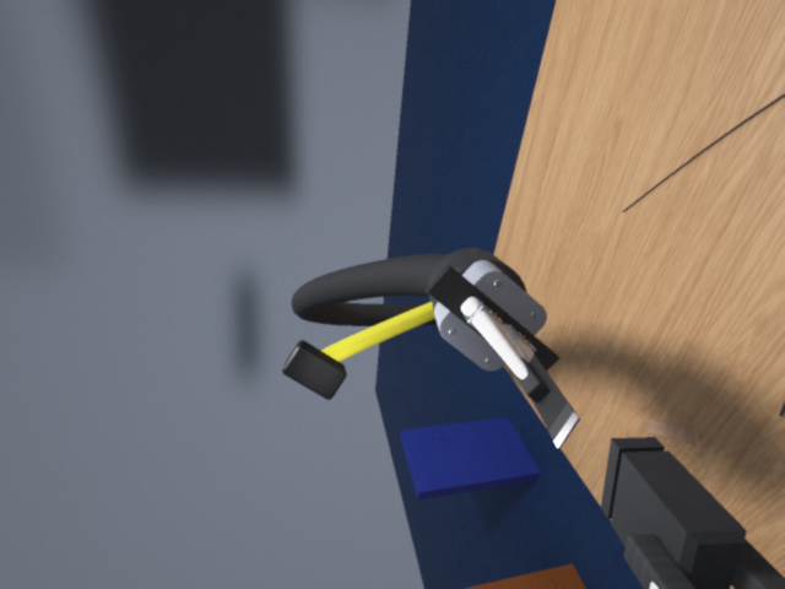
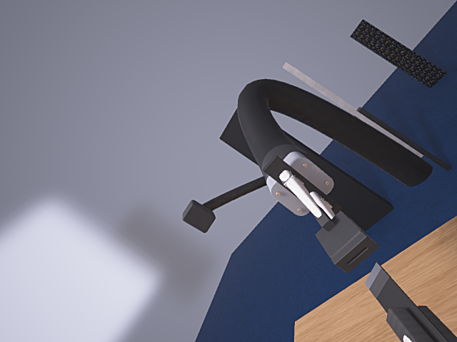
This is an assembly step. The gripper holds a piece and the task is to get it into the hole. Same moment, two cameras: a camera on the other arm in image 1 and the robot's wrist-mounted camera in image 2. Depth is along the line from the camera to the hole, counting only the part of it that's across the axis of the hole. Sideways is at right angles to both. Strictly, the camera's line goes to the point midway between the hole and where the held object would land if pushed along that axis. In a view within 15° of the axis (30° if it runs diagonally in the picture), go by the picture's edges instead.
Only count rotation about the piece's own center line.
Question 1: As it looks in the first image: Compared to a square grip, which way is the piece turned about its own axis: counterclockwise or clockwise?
counterclockwise
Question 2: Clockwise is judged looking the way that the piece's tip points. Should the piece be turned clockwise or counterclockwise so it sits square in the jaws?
counterclockwise
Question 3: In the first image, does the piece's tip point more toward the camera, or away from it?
toward
